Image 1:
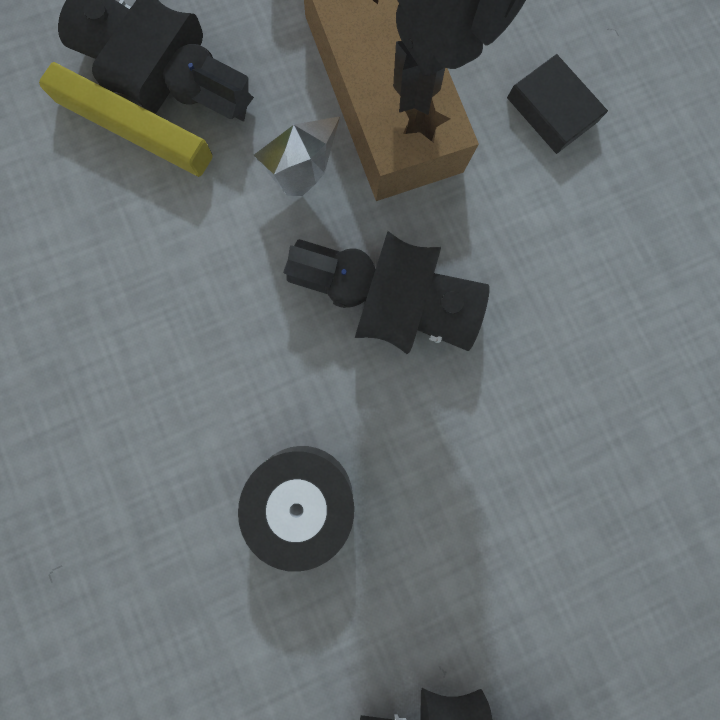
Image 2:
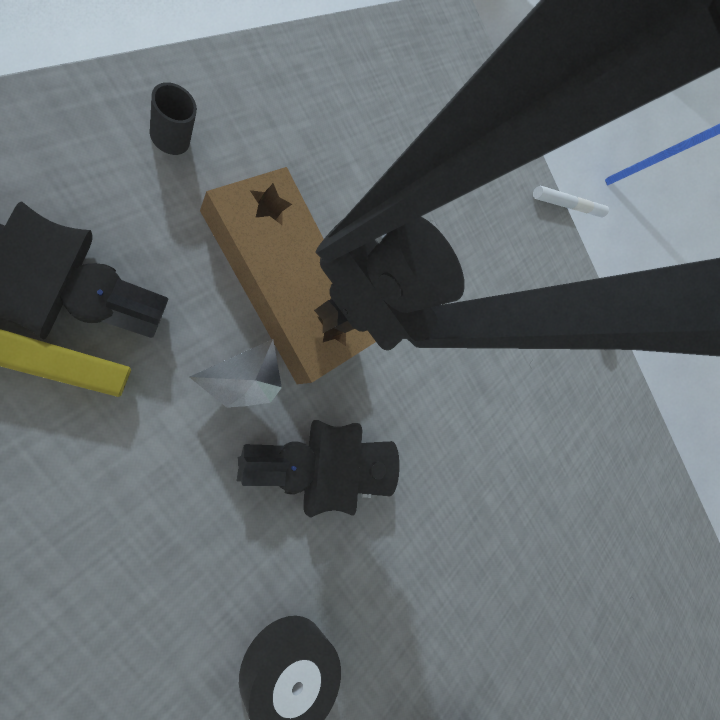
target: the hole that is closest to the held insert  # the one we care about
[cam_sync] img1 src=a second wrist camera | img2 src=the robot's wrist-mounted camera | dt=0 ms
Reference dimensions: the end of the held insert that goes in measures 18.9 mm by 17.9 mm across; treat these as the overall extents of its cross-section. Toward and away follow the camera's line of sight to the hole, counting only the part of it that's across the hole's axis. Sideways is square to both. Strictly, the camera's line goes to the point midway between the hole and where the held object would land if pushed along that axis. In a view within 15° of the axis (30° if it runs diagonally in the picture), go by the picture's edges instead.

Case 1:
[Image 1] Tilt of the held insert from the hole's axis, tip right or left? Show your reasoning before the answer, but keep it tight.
Tip at (415, 96)
30 mm back along its center line: (425, 23)
If it were straight, that would be at (433, 25)
The difference has a component of 7.8 px left
At about 3.1 px/mm, that's 7.8 / 3.1 = 2.5 mm
Its tail end leans asin(2.5 / 30) = 5° that way, so its tip points right
Answer: Right

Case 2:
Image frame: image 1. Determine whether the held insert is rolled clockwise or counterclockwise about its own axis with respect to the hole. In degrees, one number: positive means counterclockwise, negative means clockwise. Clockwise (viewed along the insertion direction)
9
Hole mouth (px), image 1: (424, 119)
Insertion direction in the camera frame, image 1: [-0.03, 0.11, 0.99]
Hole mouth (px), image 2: (335, 326)
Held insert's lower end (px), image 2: (332, 317)
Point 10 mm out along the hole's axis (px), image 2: (344, 323)
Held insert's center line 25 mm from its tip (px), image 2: (353, 304)
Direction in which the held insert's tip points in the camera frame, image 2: [-0.40, 0.12, 0.91]
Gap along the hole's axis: 7.1 mm
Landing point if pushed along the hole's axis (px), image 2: (326, 319)
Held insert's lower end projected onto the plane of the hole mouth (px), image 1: (412, 109)

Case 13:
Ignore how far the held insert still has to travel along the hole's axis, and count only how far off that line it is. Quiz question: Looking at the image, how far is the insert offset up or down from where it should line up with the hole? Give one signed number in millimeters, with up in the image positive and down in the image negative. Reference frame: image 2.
+5.1 mm

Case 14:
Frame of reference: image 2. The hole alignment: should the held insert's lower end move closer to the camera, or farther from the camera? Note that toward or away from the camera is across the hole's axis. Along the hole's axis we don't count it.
Farther

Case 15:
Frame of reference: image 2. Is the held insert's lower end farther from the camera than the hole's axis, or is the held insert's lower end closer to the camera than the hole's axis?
Closer
